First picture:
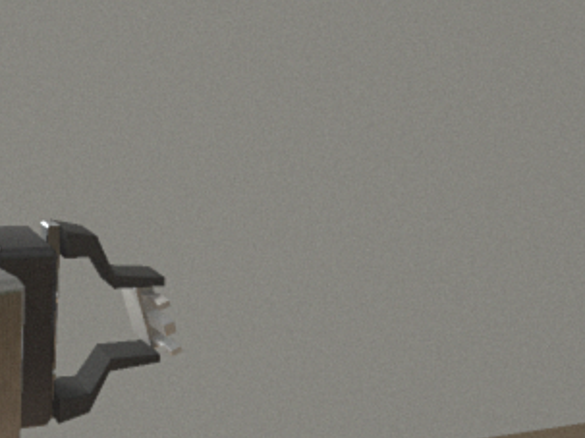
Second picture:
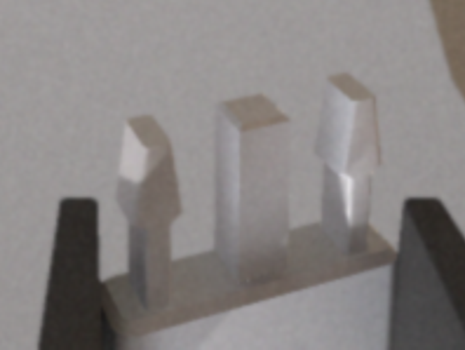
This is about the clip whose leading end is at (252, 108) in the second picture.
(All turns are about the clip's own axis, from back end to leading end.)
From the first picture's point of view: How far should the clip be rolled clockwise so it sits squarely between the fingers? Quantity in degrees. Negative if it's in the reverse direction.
18.5
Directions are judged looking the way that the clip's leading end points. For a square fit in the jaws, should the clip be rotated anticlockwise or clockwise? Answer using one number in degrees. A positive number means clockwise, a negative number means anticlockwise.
-18.5
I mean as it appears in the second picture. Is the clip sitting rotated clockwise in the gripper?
no
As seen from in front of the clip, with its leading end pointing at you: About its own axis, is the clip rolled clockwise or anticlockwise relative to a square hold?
anticlockwise
